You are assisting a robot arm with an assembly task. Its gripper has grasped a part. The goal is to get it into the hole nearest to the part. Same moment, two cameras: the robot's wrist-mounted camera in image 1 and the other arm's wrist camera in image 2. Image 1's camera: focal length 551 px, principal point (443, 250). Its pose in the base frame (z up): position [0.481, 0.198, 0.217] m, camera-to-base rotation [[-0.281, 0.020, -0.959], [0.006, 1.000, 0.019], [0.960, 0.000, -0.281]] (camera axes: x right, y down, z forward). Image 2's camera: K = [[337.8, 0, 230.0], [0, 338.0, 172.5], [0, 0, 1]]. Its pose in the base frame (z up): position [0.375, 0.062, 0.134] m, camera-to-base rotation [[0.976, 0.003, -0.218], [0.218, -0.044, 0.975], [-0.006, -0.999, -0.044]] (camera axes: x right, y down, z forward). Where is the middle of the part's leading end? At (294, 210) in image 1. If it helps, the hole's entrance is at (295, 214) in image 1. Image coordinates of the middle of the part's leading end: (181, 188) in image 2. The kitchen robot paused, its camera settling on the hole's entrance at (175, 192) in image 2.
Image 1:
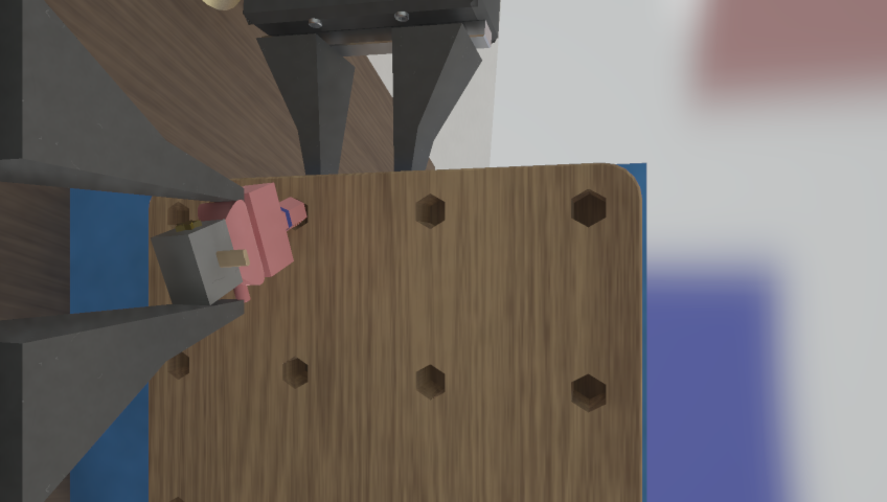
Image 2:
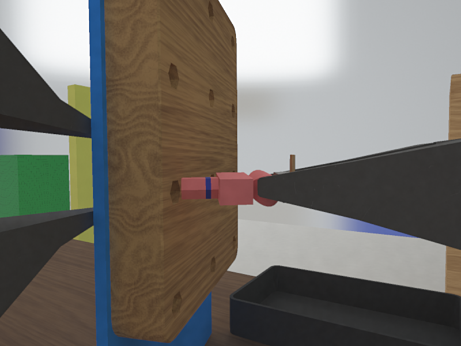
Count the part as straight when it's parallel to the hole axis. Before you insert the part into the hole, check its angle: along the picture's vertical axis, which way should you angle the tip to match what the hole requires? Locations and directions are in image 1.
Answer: Down
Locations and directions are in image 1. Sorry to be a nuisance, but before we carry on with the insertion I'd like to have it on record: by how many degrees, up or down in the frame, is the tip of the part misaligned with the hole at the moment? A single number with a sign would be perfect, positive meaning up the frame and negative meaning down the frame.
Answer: +19°
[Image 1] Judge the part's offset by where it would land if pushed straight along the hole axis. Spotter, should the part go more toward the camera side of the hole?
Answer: No
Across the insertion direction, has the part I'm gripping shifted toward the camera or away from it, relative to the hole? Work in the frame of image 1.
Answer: It has shifted toward the camera.
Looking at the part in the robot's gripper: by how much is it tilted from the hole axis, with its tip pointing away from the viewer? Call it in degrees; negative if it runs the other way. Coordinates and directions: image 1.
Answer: 3
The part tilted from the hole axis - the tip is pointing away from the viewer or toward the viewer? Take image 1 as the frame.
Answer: Away
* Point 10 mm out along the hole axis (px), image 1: (277, 212)
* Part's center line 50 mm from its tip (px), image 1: (186, 268)
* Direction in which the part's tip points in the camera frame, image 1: [0.26, -0.34, 0.90]
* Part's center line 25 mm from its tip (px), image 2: (244, 187)
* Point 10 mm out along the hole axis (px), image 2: (199, 192)
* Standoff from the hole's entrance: 3 mm
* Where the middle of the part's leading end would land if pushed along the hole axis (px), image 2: (174, 188)
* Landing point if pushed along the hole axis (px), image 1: (299, 211)
